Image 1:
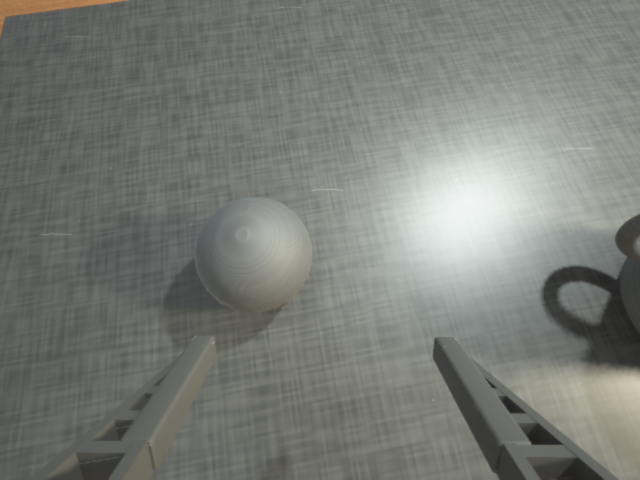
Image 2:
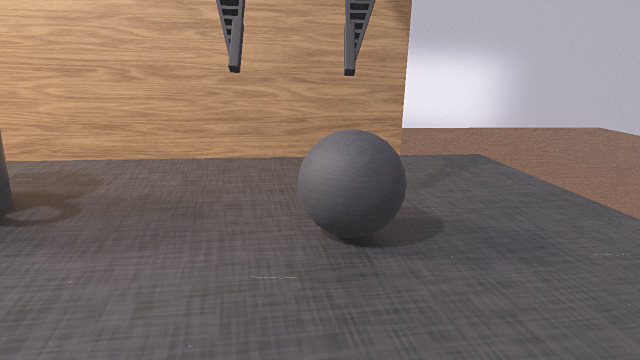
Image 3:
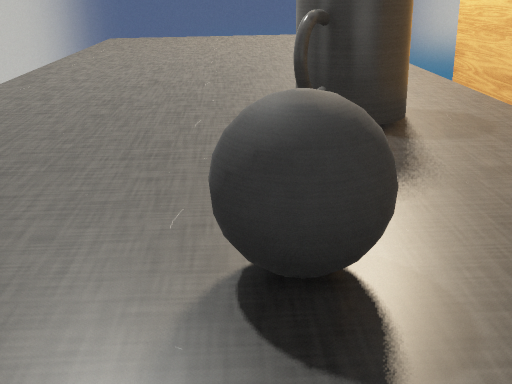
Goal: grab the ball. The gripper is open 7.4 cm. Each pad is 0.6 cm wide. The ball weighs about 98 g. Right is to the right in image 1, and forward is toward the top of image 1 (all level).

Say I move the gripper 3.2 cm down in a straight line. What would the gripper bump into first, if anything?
Nothing
